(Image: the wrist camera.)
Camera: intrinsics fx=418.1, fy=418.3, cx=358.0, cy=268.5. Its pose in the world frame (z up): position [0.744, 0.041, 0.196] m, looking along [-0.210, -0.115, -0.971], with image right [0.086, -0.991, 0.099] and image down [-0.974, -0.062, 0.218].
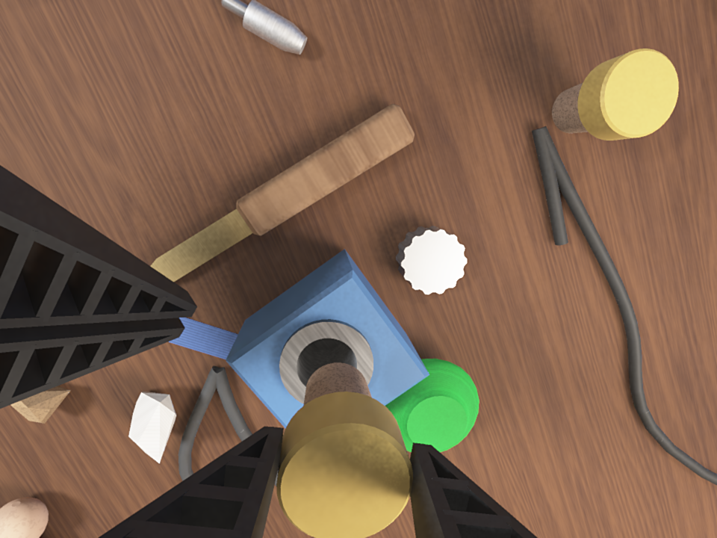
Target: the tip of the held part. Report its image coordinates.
(336, 391)

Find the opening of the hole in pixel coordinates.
(327, 366)

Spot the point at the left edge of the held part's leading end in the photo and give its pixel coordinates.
(305, 394)

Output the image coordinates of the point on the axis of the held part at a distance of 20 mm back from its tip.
(340, 427)

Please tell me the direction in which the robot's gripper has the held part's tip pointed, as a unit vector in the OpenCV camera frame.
[-0.10, -0.22, 0.97]

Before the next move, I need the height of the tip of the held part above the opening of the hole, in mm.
22.9

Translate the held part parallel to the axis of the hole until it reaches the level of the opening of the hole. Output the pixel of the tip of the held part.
(333, 360)

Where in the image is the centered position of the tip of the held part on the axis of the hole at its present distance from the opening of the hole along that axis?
(328, 398)

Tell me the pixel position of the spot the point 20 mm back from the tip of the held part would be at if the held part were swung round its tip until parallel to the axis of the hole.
(340, 427)

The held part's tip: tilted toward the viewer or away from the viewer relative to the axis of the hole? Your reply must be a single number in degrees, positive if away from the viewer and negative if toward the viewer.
0

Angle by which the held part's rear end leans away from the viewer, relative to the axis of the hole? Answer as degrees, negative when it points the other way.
0

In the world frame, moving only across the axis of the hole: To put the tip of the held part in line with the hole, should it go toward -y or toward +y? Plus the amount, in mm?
2.4 mm +y

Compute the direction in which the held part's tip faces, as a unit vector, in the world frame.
[0.00, 0.00, -1.00]

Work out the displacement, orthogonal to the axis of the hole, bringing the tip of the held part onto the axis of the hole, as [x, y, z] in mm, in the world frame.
[-2.4, 2.4, 0.0]

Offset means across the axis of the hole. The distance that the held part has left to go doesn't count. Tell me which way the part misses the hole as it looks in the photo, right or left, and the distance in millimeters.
Right, 2.7 millimeters

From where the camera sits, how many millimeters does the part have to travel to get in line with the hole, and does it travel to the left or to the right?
2.7 mm, to the left

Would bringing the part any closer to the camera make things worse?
Yes

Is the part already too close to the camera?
Yes

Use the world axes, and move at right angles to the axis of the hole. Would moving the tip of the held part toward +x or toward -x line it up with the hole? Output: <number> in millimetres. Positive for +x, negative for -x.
-2.4

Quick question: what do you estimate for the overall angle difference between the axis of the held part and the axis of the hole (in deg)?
0
